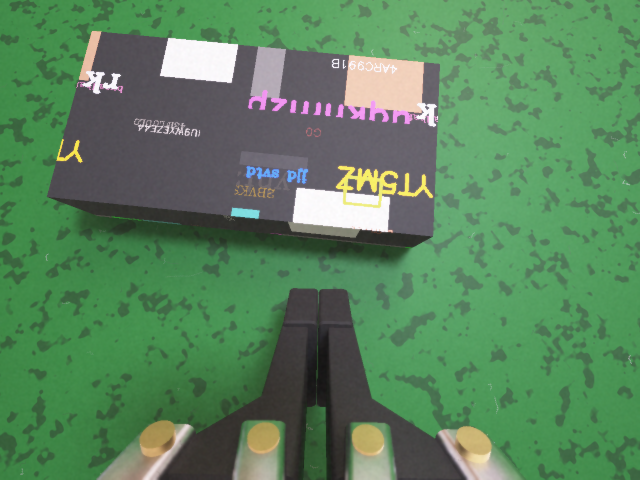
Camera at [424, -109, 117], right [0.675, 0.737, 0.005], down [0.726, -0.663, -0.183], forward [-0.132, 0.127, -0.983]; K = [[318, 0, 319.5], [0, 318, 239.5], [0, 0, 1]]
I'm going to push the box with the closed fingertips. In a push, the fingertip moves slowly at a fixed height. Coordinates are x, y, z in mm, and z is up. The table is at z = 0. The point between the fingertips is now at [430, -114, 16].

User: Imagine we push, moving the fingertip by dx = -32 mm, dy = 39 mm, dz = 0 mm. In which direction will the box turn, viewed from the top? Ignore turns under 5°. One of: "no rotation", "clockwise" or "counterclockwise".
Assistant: counterclockwise
